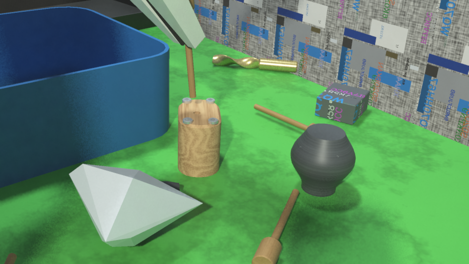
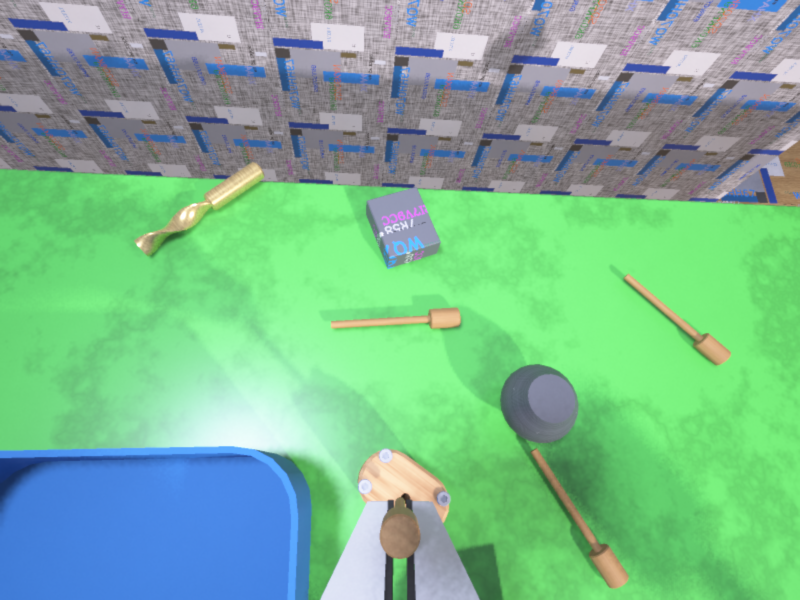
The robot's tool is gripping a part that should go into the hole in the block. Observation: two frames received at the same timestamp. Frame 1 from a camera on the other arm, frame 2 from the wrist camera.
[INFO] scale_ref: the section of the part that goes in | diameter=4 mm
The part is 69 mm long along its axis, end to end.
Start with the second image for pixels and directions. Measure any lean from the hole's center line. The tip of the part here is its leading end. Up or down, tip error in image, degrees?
Up 3°
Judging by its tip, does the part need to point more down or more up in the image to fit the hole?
down
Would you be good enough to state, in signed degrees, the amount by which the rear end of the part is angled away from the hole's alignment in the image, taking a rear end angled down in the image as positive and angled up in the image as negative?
+3°
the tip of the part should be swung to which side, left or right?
left
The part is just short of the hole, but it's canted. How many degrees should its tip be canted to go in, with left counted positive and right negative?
+5°
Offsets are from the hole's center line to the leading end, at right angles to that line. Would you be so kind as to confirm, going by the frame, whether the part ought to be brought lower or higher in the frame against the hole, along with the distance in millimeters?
Higher, 1.0 mm
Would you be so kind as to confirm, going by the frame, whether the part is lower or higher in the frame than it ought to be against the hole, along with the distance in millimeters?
Lower, 1.0 mm
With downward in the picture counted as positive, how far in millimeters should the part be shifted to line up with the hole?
-1.0 mm
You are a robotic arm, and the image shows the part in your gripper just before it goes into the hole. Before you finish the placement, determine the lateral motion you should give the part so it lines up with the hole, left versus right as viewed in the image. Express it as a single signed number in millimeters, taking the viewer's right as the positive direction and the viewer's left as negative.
+3.2 mm
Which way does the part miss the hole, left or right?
left
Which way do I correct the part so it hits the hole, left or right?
right
